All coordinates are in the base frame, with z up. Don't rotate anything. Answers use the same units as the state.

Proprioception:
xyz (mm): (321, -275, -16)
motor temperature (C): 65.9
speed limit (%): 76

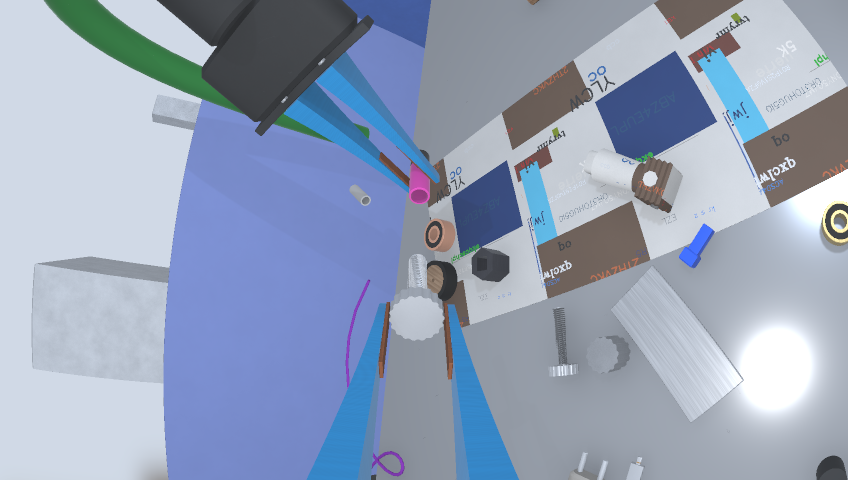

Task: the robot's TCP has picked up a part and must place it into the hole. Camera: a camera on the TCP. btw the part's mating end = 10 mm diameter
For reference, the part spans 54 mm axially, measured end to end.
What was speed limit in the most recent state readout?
76%
